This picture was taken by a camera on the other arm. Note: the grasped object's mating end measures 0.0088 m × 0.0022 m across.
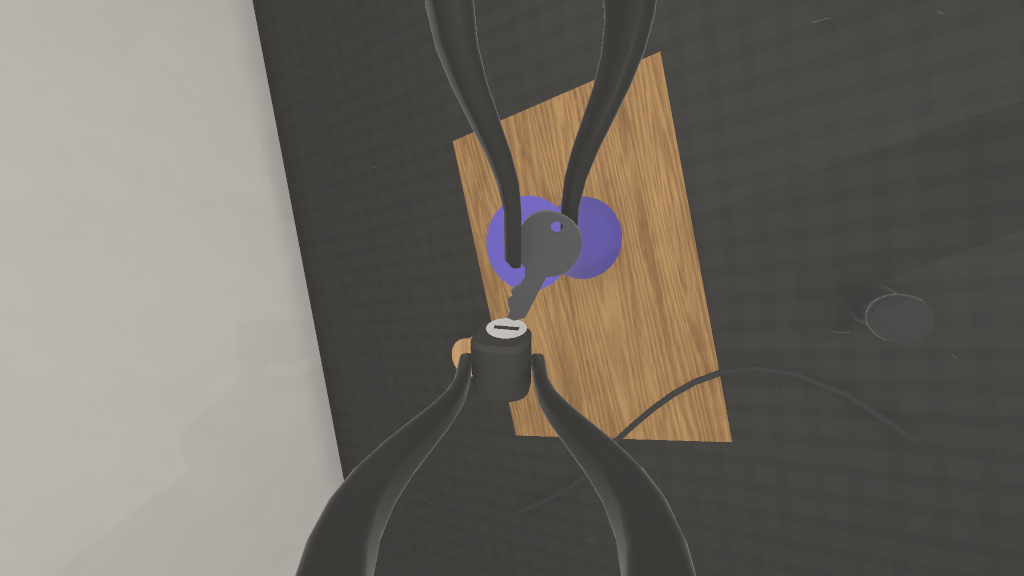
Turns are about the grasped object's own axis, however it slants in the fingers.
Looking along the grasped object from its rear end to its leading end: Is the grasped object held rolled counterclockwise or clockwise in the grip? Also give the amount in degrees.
31° clockwise
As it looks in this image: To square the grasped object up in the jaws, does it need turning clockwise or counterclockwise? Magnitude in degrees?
31° counterclockwise
